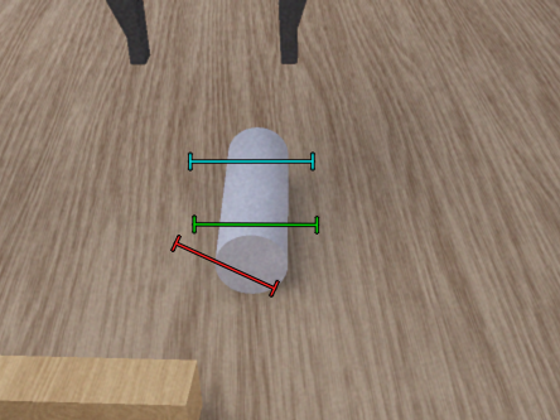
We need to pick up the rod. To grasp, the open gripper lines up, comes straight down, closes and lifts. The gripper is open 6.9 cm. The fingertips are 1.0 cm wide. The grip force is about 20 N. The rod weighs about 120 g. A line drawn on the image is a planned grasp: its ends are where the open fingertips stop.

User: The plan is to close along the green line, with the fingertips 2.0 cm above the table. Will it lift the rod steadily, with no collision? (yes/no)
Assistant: yes
